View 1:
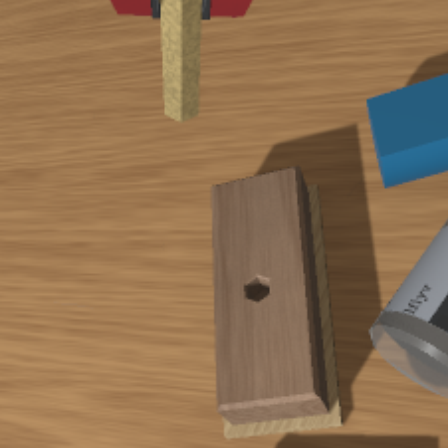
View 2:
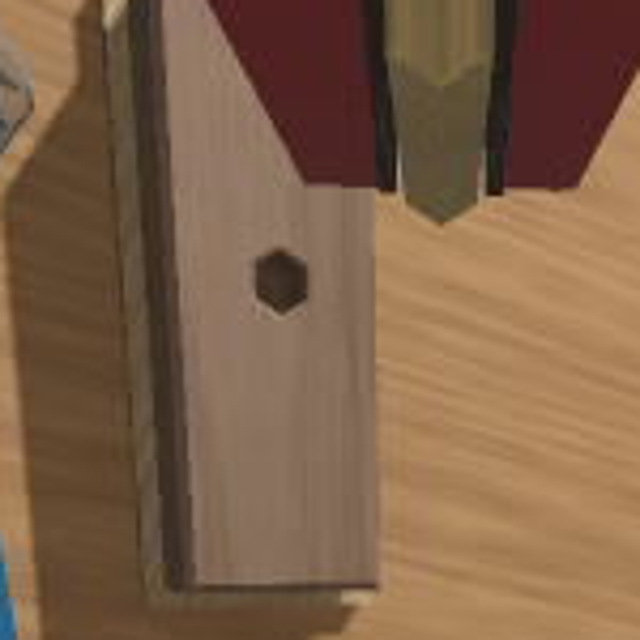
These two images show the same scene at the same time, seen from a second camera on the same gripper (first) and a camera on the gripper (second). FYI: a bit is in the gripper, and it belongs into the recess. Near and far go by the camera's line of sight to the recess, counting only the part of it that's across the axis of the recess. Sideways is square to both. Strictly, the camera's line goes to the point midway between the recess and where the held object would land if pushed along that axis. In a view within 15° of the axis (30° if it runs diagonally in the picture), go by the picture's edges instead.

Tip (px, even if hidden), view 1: [181, 108]
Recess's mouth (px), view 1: [257, 288]
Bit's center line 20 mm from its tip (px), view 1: [181, 27]
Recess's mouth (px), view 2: [280, 282]
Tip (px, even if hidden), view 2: [440, 181]
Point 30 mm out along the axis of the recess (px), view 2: [340, 252]
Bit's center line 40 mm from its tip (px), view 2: [439, 53]
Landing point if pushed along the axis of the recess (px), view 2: [244, 289]
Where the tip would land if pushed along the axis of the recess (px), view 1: [273, 282]

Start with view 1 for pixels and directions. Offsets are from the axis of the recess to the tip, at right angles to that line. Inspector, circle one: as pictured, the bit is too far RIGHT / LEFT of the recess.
Right

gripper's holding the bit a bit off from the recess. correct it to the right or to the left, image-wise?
to the left

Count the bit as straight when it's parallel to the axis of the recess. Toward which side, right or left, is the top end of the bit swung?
right

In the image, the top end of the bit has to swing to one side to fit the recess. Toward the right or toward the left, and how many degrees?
Toward the left, 20°

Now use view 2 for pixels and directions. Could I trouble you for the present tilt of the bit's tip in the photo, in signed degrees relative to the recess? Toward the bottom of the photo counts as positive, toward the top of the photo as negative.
+10°

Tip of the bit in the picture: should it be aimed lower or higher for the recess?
higher
